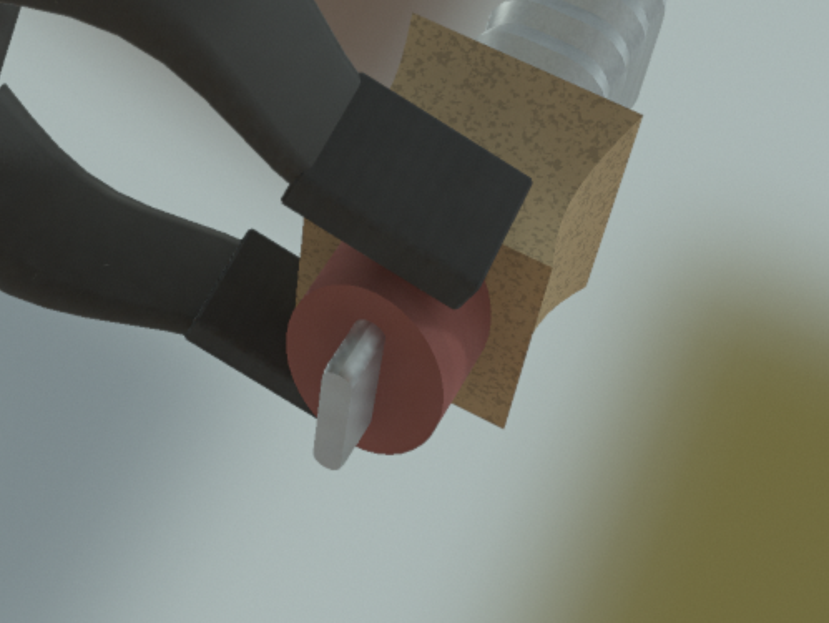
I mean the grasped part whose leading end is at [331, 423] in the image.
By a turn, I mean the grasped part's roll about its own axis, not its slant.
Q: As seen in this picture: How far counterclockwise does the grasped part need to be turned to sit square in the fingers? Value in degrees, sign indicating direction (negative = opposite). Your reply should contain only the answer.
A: -18.4
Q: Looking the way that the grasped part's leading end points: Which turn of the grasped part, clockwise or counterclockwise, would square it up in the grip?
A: counterclockwise
